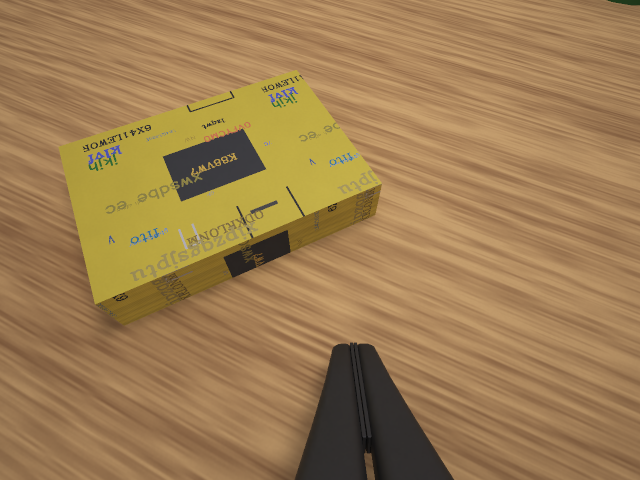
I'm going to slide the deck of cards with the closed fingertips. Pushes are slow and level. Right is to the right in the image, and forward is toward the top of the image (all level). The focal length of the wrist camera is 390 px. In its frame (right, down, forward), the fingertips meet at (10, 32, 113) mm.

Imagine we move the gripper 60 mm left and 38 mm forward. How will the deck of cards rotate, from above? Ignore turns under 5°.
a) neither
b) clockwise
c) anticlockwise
b
